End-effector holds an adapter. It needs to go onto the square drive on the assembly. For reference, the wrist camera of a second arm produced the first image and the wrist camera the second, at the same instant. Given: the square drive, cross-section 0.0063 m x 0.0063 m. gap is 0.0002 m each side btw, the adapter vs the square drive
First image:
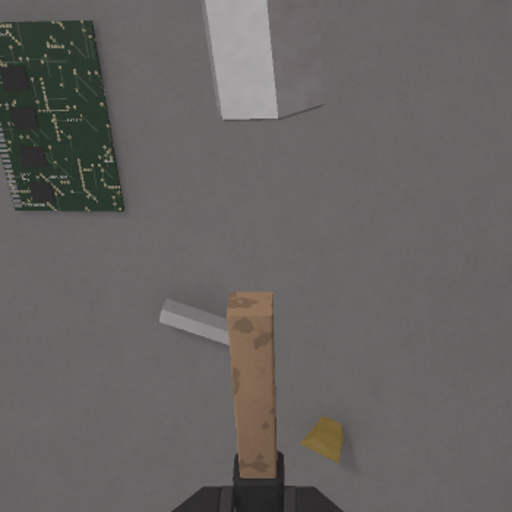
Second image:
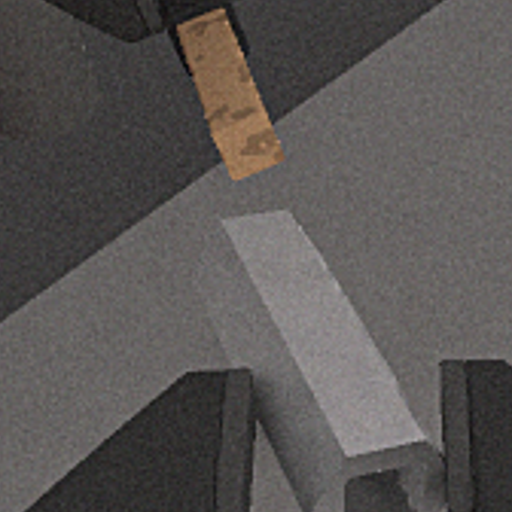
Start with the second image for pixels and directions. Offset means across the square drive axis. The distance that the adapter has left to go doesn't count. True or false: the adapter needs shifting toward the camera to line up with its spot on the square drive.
False
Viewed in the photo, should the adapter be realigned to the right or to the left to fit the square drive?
Right
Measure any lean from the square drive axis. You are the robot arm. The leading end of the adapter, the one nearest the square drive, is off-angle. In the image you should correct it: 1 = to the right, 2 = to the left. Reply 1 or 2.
1
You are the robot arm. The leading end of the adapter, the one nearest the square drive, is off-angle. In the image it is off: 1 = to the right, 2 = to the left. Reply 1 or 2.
2
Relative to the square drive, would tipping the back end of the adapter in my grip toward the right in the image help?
No
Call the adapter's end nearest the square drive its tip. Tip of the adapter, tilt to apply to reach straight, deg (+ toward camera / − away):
-6°
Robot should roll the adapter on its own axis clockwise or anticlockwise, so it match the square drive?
anticlockwise
